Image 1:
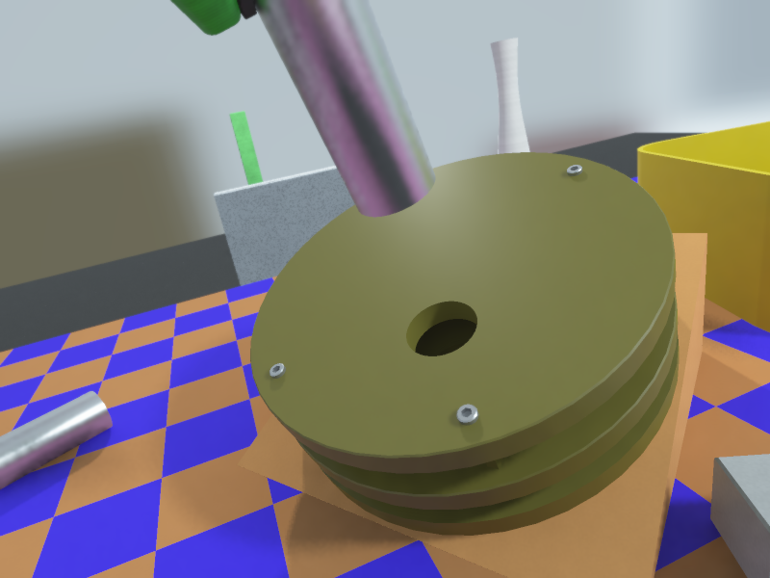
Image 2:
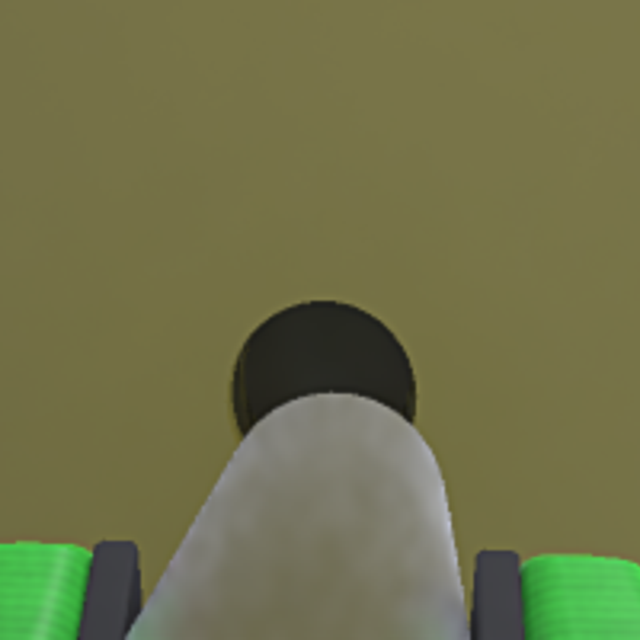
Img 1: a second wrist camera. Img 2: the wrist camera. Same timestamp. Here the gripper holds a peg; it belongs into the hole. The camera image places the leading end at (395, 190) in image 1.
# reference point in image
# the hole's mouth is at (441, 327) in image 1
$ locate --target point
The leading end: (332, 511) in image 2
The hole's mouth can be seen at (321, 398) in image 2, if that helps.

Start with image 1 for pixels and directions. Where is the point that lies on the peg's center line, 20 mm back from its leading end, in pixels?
(356, 102)
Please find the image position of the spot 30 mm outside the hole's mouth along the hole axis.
(401, 239)
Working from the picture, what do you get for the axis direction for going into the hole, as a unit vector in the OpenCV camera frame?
[0.37, 0.72, 0.59]
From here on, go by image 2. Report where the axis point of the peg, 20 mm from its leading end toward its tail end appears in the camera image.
(322, 568)
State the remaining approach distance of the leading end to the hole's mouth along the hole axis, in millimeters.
43 mm
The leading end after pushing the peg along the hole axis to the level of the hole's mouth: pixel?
(342, 430)
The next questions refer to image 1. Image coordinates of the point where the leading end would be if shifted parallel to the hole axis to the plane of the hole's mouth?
(454, 328)
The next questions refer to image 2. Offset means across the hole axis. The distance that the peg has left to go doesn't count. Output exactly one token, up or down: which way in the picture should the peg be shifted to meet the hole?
up
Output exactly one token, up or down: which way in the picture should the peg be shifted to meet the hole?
up
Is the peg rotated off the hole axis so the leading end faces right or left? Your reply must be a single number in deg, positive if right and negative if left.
1
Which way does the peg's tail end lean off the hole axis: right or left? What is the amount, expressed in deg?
1° left
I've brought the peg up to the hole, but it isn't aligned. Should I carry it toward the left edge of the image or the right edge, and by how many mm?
The left edge, 2 mm
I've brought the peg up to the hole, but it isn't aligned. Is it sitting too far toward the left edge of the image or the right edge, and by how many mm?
The right edge, 2 mm
